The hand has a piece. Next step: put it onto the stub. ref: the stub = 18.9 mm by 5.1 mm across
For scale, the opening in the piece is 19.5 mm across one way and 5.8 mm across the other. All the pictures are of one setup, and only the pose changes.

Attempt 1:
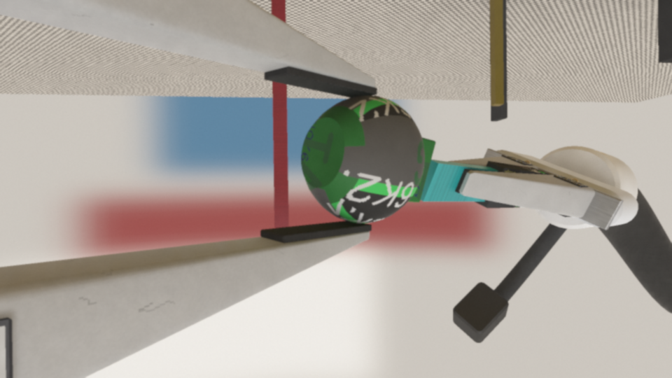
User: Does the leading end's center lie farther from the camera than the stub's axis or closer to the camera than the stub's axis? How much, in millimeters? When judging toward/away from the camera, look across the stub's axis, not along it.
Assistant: closer, 2 mm

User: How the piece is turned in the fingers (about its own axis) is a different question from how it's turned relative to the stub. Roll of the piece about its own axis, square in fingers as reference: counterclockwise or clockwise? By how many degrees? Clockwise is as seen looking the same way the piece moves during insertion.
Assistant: clockwise, 11°

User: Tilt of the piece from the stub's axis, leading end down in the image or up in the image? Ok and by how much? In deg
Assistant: down, 2°

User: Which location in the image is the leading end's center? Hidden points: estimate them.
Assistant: [415, 169]

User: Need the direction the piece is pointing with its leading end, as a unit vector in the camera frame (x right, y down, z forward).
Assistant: [0.72, 0.06, 0.69]

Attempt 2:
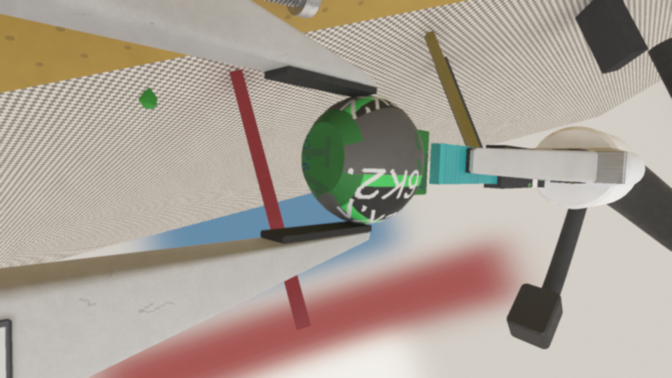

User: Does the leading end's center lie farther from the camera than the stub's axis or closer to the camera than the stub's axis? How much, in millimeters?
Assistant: 0 mm

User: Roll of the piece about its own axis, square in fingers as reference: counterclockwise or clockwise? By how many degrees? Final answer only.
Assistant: 0°

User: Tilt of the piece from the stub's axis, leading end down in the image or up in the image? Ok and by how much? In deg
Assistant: 0°

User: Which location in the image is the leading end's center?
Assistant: [415, 162]

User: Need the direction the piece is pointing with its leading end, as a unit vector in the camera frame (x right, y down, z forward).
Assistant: [0.72, -0.02, 0.70]

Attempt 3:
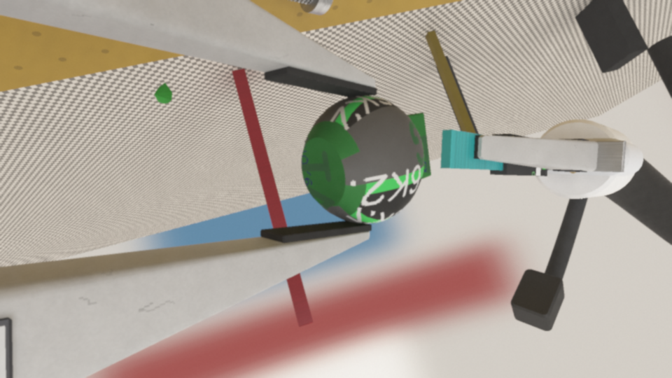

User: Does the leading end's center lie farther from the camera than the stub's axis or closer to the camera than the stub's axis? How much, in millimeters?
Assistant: closer, 4 mm

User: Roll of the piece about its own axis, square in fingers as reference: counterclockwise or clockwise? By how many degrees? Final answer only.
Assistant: counterclockwise, 3°

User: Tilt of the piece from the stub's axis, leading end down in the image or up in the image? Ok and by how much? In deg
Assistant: up, 13°

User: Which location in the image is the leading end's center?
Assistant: [415, 145]

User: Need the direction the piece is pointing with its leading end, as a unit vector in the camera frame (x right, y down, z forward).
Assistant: [0.71, -0.24, 0.66]

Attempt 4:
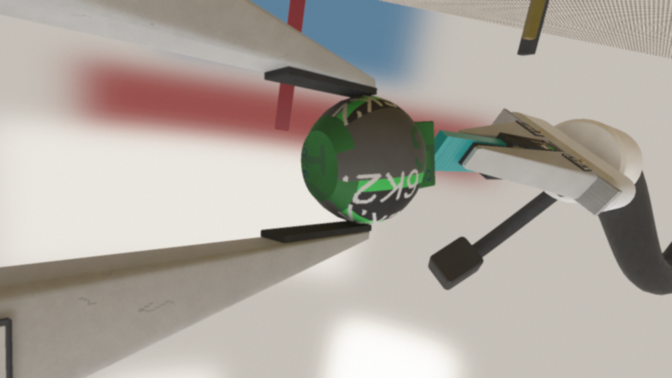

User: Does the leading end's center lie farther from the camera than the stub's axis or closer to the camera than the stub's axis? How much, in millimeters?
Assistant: closer, 2 mm

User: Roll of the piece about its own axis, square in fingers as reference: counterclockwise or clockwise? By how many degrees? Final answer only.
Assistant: 0°

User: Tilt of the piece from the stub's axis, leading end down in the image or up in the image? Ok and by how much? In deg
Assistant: up, 7°

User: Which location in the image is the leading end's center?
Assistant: [422, 153]

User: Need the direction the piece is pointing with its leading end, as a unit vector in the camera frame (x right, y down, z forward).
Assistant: [0.78, -0.13, 0.61]

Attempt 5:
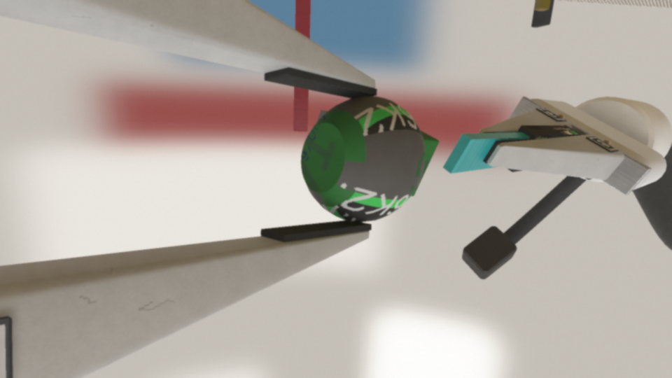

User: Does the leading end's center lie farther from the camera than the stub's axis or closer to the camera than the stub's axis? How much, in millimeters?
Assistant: farther, 5 mm

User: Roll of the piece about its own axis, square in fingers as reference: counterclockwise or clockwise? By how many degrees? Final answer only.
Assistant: clockwise, 26°

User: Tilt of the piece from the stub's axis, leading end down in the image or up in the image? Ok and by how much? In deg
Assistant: down, 5°

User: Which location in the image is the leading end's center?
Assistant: [415, 162]

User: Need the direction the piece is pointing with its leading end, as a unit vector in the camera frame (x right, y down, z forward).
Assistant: [0.72, -0.02, 0.70]

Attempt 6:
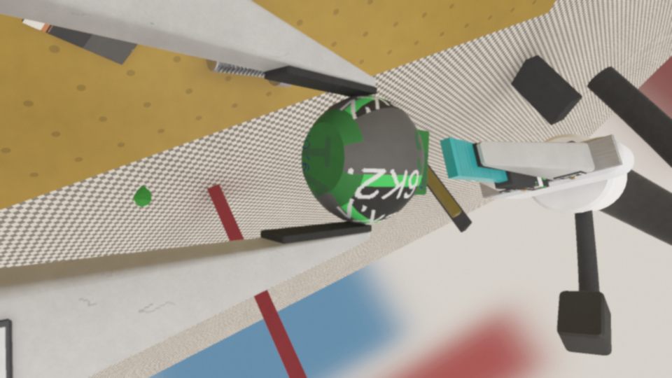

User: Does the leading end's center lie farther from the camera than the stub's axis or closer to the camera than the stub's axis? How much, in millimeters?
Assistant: farther, 3 mm

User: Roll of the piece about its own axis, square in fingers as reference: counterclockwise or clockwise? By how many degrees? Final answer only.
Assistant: 0°

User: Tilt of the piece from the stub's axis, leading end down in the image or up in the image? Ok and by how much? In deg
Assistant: up, 2°

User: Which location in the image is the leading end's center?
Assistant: [415, 162]

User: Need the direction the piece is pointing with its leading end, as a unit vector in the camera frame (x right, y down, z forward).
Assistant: [0.72, -0.02, 0.70]

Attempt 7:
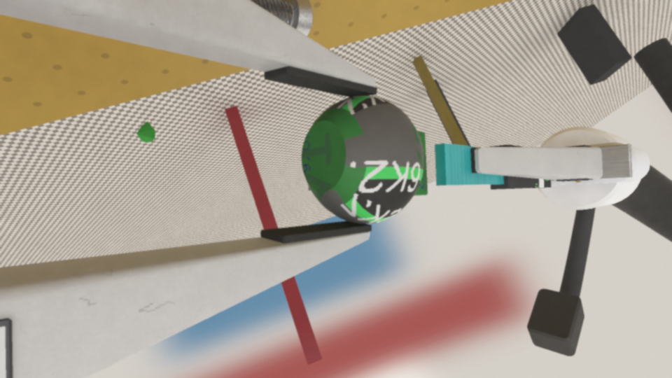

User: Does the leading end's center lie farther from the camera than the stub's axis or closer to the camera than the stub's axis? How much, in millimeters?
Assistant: farther, 4 mm

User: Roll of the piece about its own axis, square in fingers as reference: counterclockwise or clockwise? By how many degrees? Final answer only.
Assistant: counterclockwise, 7°

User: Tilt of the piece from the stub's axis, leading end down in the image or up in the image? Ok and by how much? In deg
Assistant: down, 2°

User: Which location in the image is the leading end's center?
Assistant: [413, 164]

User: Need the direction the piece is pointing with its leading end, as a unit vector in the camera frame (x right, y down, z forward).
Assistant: [0.70, 0.01, 0.71]

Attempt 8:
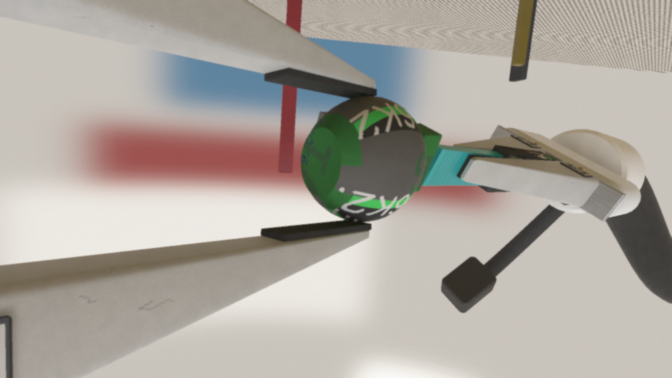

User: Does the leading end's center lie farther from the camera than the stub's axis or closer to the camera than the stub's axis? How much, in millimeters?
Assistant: closer, 2 mm

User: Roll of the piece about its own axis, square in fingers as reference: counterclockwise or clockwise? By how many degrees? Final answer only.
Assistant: clockwise, 26°

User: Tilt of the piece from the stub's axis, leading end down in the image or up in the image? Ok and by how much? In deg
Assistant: up, 4°

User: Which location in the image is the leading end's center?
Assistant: [419, 157]

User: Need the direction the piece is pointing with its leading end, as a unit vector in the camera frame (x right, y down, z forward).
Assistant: [0.76, -0.08, 0.65]
